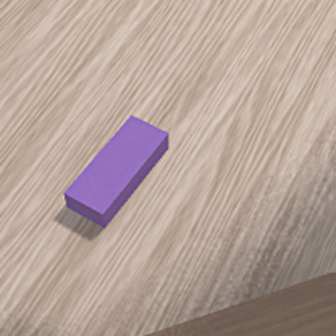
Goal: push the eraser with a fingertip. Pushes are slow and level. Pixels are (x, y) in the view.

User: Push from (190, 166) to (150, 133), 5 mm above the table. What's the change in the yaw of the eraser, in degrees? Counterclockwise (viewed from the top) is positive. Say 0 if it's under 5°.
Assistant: 29

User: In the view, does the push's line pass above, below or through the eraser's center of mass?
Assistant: Above it

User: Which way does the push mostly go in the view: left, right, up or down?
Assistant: left
